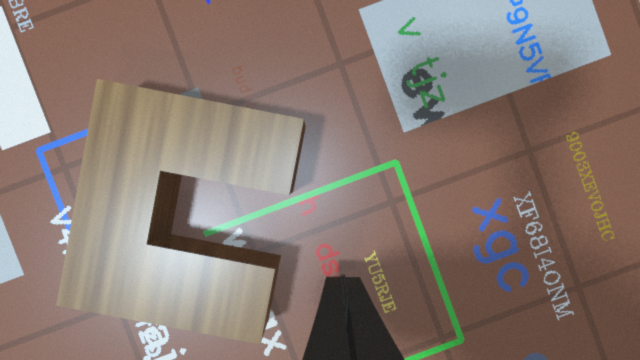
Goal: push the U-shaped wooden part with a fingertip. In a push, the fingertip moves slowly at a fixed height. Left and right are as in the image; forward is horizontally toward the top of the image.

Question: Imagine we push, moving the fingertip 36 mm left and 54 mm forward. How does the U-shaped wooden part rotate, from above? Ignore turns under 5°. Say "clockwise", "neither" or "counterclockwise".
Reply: counterclockwise
